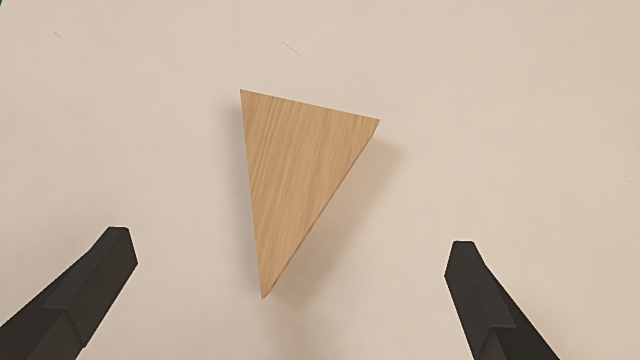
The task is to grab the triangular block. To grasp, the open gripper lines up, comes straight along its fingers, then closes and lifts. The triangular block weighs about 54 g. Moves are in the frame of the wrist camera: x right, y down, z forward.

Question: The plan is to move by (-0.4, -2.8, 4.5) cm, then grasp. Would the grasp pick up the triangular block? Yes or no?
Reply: No

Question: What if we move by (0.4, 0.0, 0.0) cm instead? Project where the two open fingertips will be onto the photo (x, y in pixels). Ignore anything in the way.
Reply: (144, 246) and (458, 258)

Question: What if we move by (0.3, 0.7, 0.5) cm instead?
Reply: (147, 261) and (450, 274)
